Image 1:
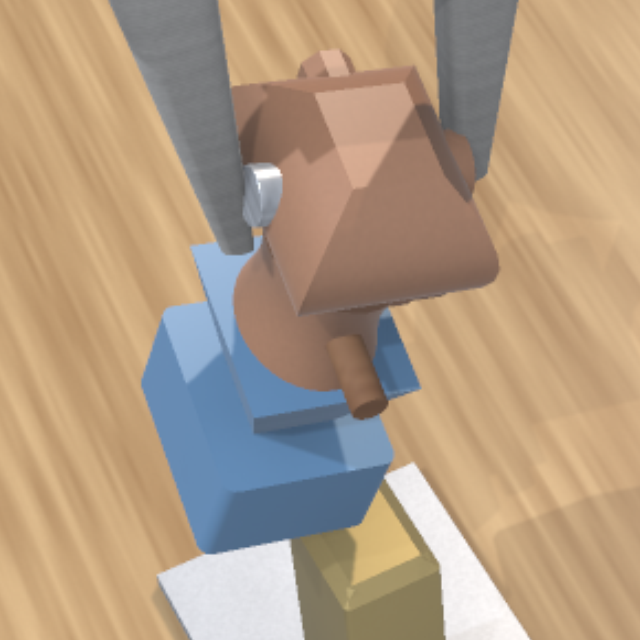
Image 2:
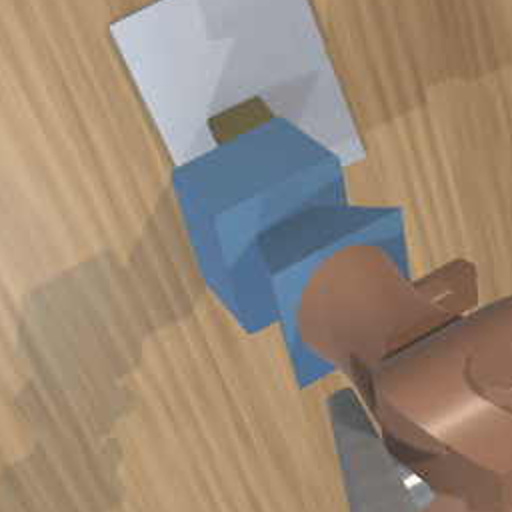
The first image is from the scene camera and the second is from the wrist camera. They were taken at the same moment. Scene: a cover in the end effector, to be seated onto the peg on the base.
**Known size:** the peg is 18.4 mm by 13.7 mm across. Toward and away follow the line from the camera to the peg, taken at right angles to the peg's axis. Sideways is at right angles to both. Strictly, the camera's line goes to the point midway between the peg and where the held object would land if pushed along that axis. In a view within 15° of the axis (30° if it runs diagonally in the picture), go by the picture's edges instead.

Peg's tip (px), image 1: (361,529)
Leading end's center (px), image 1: (251,450)
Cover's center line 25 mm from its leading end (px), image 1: (294,343)
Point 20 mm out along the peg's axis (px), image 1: (350,434)
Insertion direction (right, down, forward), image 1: [0.01, 0.64, 0.76]
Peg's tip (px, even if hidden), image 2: (300,222)
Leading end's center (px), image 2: (242,202)
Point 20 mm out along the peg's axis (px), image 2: (335,275)
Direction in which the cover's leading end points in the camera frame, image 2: [-0.34, -0.46, 0.82]
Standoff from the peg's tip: 7.4 mm
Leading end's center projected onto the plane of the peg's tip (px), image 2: (233,185)
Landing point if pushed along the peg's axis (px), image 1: (257,485)

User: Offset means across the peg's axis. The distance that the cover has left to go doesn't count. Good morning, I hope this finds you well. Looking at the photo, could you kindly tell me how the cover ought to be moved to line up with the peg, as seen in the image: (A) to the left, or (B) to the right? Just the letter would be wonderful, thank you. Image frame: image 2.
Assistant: B

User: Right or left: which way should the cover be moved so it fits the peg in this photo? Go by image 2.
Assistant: right

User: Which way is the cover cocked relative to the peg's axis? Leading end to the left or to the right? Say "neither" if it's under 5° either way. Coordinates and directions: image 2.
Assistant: Left

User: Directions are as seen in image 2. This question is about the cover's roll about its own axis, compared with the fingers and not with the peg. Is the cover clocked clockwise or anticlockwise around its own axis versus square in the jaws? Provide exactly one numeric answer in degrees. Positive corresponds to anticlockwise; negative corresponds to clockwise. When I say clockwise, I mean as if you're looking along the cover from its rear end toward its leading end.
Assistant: -1

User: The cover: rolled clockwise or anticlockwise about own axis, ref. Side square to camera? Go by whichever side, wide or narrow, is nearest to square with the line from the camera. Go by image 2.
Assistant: Clockwise

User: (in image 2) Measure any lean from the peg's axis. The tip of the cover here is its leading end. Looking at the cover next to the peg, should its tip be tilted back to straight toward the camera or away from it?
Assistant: Its tip should be tilted back away from the camera.

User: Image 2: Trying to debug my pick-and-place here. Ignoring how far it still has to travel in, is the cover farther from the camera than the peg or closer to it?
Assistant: Closer

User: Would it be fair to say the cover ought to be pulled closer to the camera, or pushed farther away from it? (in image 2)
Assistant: pushed

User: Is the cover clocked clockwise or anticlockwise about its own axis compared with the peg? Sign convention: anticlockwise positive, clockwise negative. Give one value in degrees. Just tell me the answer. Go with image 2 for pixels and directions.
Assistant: -6
